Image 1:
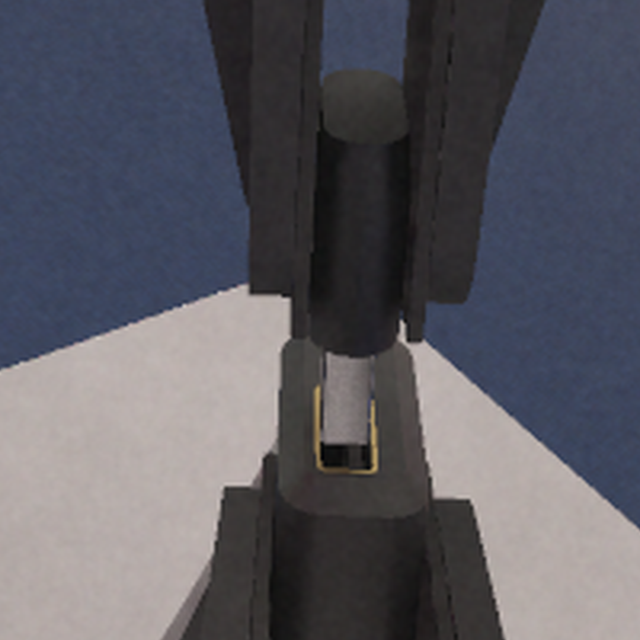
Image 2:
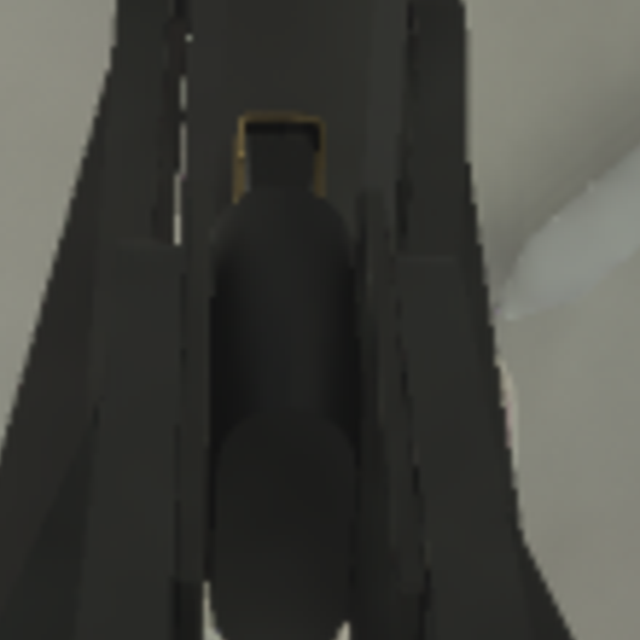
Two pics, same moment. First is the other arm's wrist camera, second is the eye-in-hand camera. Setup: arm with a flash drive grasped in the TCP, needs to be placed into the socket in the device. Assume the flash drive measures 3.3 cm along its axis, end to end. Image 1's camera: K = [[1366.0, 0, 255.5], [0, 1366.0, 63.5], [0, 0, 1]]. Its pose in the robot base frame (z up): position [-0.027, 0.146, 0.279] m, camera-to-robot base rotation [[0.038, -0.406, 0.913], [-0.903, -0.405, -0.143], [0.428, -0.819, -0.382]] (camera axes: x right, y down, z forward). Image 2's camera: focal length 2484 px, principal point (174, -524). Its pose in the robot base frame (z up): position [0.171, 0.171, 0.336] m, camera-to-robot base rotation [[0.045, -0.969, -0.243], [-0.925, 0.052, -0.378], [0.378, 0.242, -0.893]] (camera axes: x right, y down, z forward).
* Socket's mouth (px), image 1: (345, 427)
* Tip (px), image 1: (343, 406)
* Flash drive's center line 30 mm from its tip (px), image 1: (361, 136)
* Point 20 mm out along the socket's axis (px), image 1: (356, 255)
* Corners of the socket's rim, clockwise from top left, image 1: (319, 388), (367, 390), (373, 471), (320, 468)
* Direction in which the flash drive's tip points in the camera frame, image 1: [-0.03, 0.92, 0.40]
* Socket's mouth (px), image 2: (278, 204)
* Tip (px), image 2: (274, 215)
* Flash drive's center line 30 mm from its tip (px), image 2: (281, 501)
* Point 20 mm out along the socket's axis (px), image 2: (282, 377)
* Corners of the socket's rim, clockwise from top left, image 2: (244, 118), (320, 121), (310, 289), (236, 286)
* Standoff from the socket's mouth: 2.3 mm
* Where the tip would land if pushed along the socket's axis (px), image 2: (273, 197)
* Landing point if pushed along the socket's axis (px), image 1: (342, 424)
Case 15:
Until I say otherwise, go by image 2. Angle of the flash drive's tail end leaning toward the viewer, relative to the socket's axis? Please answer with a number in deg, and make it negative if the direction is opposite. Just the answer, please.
0
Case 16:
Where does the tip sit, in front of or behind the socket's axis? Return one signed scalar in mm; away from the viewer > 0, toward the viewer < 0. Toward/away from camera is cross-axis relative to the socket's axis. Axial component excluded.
-0.5
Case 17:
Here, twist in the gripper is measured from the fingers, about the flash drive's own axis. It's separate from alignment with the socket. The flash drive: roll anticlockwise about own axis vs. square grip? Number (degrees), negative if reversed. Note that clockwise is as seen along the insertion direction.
0
